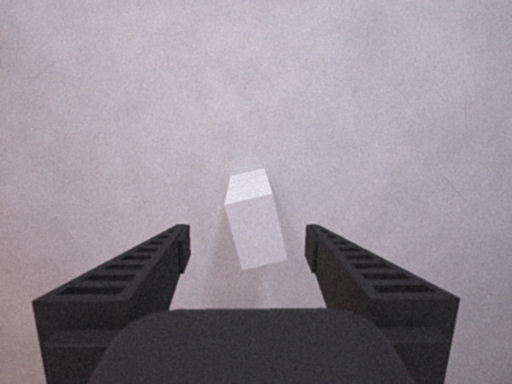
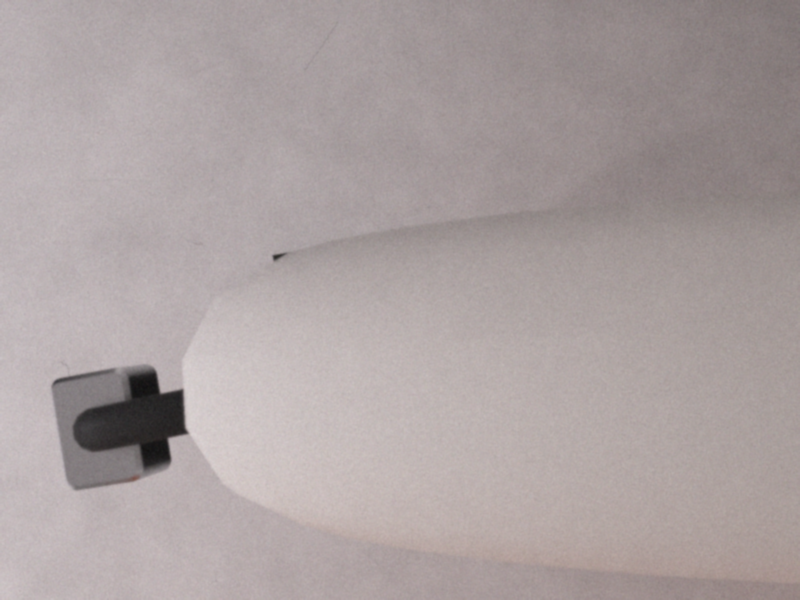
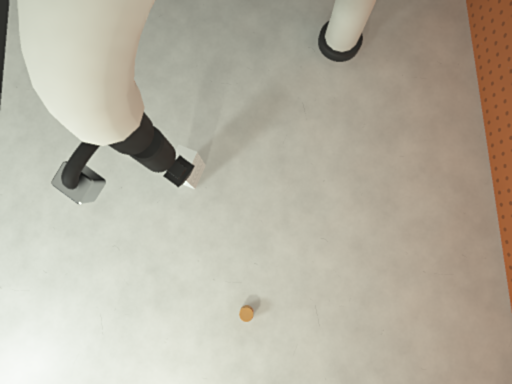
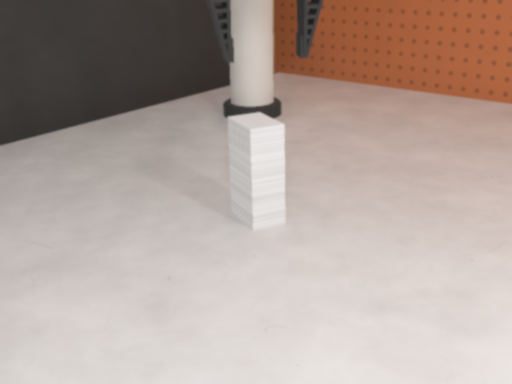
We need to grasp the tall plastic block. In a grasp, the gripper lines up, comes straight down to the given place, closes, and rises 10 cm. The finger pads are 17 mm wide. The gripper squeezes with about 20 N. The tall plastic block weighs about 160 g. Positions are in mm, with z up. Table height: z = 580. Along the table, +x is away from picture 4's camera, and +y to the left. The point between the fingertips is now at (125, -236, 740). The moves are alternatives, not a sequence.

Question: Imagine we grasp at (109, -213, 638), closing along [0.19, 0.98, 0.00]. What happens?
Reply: A finger catches its edge, and pushes it aside.

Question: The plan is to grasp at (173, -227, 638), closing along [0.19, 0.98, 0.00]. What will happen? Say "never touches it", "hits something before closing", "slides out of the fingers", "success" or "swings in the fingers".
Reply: slides out of the fingers

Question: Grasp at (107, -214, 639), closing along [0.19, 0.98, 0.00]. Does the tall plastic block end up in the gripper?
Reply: No.

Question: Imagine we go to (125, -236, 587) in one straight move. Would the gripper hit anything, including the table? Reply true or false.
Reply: true

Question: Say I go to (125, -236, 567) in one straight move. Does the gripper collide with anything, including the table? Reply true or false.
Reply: true

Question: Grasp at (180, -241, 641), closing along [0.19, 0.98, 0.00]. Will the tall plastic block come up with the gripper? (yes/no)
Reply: no

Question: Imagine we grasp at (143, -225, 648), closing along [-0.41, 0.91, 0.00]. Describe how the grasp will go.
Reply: It's held firmly, and lifts cleanly.

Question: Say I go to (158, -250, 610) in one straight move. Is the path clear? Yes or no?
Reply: No

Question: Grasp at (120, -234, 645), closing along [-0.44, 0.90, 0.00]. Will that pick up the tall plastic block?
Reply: Yes

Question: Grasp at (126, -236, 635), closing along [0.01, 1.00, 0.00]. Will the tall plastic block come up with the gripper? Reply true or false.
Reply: true

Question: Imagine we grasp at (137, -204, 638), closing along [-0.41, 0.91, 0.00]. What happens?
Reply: A finger hits the tall plastic block on the way in.

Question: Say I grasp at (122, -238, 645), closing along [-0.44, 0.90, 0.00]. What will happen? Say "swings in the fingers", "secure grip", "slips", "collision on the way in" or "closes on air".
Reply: secure grip

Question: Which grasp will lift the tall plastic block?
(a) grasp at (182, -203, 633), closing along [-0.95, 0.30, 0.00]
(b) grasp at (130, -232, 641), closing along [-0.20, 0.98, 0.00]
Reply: (b)
